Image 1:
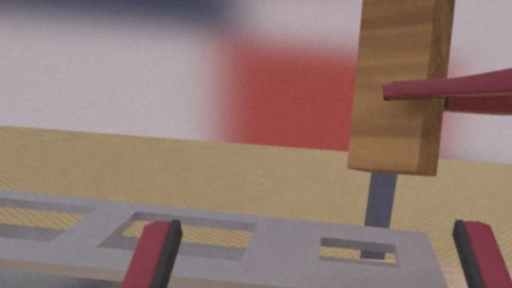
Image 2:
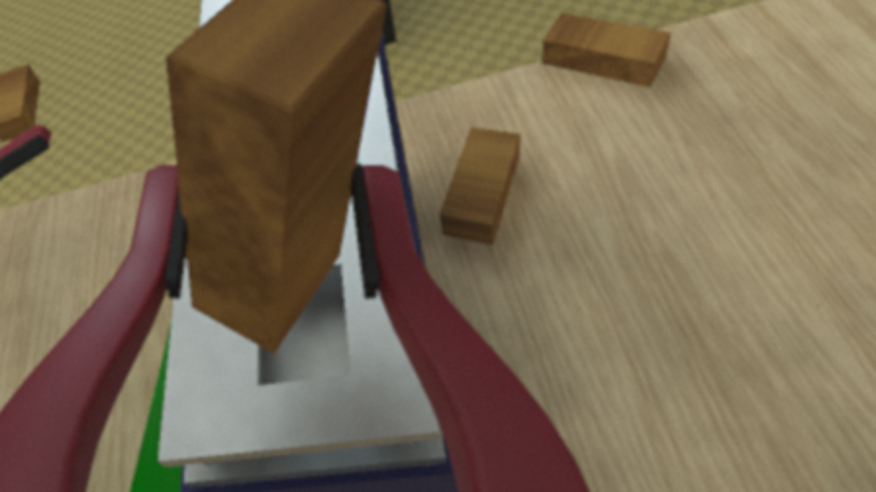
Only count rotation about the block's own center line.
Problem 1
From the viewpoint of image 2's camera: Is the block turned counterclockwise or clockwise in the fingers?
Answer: Clockwise
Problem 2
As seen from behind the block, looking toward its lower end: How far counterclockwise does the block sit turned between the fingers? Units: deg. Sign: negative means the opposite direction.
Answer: -31
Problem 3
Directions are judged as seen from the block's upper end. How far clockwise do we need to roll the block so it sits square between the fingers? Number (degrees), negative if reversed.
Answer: -31
